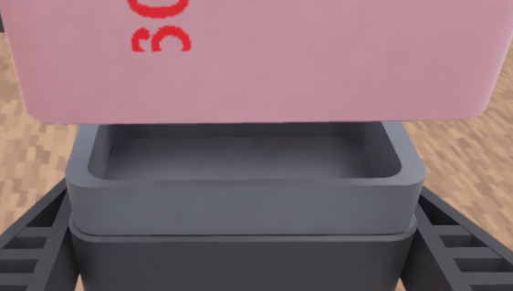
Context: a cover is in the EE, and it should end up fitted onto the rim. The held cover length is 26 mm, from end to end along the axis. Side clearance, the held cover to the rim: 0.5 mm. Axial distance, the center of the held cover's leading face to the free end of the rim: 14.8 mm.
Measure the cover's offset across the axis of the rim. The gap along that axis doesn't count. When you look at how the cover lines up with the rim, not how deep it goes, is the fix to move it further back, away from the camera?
Yes

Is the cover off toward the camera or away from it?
toward

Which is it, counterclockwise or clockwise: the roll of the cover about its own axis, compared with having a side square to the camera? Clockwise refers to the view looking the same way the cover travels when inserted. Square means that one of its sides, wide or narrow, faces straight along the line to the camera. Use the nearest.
Counterclockwise

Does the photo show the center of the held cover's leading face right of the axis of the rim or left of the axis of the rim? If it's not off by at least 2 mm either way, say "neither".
neither

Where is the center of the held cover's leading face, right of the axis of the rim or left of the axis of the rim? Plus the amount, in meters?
Right, 0.0006 m
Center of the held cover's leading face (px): (246, 64)
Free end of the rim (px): (240, 132)
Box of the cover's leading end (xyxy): [14, 18, 502, 126]
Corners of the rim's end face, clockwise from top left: (91, 92), (383, 89), (435, 184), (59, 187)
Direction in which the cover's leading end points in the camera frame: [0.02, 0.76, 0.65]
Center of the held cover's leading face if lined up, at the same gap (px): (243, 48)
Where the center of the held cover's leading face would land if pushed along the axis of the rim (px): (242, 151)
